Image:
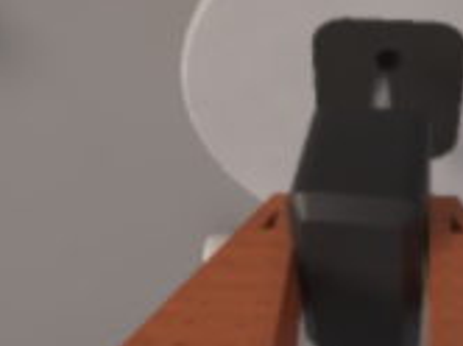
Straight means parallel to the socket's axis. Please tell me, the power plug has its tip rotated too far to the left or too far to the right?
Too far to the right.
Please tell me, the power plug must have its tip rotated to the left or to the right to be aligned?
To the left.
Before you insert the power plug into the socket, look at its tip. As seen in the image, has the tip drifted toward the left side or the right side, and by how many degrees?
The right side, 3 degrees
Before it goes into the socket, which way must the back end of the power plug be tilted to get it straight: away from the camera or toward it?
The back end must be tilted 2° away from the camera.
